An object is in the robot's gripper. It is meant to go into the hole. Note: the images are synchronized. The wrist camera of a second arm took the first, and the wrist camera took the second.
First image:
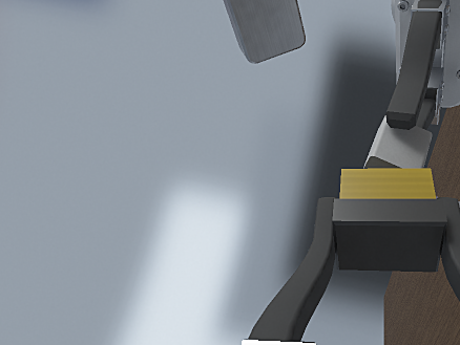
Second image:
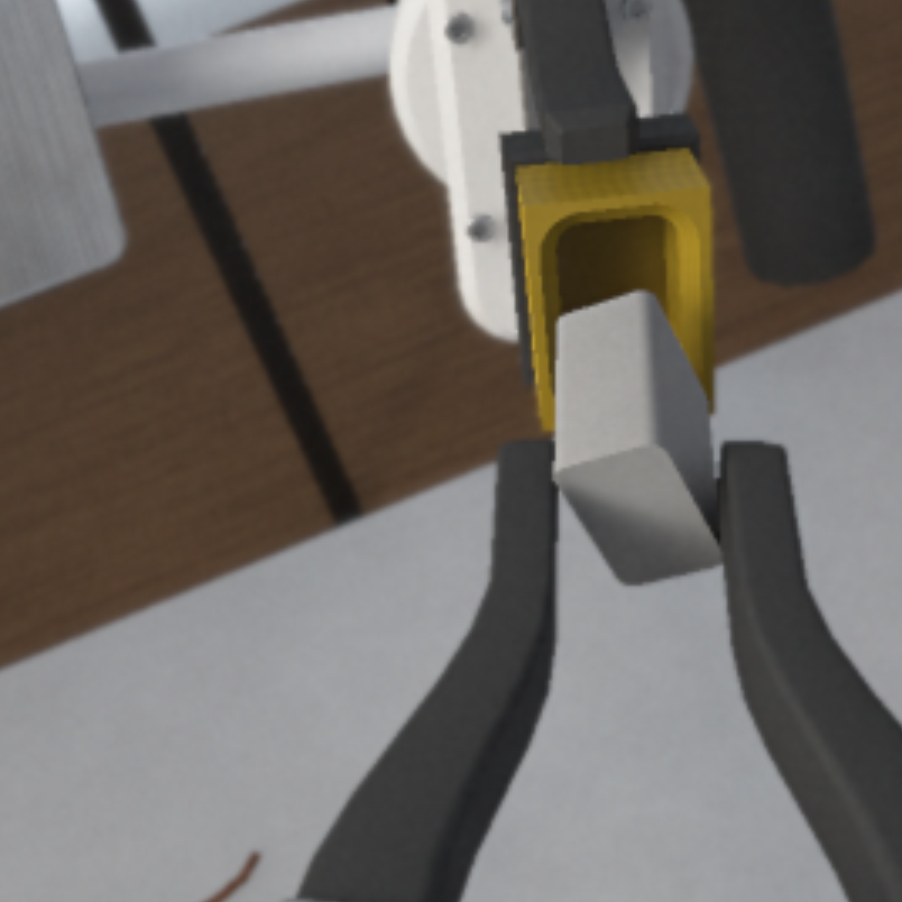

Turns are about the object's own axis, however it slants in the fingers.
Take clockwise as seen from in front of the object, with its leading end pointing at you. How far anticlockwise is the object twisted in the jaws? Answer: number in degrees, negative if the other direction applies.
-23
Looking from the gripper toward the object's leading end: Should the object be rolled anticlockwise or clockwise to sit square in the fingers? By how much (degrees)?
clockwise, 23°
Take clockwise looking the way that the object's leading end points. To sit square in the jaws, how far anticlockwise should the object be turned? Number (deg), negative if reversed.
-23
